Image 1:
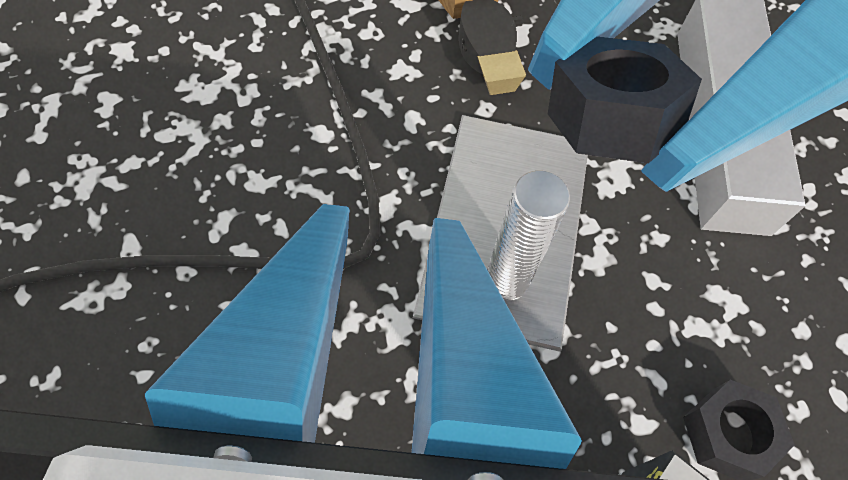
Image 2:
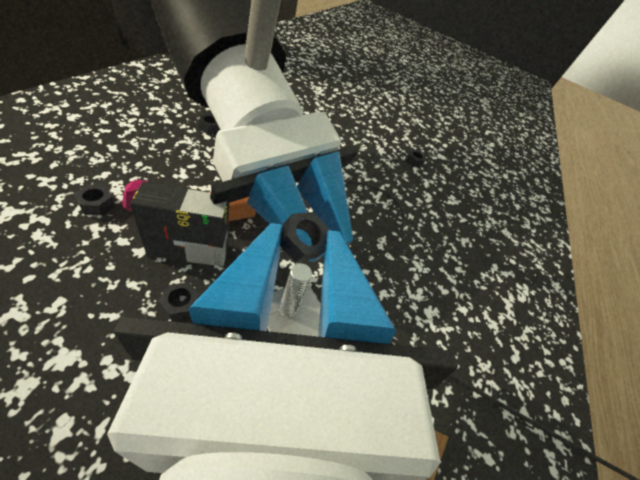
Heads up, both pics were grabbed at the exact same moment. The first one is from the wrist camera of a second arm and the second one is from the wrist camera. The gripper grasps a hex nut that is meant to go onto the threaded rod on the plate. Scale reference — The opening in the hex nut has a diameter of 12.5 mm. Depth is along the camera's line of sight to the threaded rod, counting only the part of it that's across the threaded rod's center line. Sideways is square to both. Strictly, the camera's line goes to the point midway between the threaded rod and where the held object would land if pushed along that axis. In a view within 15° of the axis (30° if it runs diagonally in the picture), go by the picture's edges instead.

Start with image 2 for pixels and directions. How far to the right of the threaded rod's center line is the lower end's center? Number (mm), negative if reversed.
-6.0

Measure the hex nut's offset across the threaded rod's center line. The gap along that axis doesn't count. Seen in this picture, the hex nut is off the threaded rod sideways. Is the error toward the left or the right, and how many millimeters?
Toward the left, 6.0 mm

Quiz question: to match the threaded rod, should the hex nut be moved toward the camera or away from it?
Away from it

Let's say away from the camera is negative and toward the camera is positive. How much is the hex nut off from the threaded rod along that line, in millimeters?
+3.1 mm

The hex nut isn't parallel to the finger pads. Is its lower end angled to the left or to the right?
Left

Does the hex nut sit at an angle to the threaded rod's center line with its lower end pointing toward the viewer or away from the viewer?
Away

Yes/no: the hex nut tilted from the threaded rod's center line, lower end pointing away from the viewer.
Yes

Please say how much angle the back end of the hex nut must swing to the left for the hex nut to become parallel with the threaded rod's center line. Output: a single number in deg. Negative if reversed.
17

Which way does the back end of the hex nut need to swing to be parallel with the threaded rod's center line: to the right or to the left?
Left

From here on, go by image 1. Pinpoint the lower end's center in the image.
(614, 124)

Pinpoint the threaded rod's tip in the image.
(542, 193)

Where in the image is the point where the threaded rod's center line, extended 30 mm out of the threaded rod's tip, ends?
(580, 100)

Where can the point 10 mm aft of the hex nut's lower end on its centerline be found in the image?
(627, 71)

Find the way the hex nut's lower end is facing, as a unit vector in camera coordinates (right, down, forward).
[0.00, 0.71, 0.71]

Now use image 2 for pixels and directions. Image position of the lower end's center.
(299, 241)

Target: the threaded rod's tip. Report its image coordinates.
(301, 272)

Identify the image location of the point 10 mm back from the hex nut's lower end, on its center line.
(309, 232)

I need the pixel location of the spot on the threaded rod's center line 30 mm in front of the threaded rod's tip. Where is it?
(314, 237)

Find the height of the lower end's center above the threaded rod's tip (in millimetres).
27.7

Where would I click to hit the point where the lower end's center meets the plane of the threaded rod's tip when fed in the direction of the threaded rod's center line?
(289, 273)

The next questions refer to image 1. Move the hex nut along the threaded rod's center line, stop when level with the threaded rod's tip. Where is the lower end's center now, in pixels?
(573, 206)
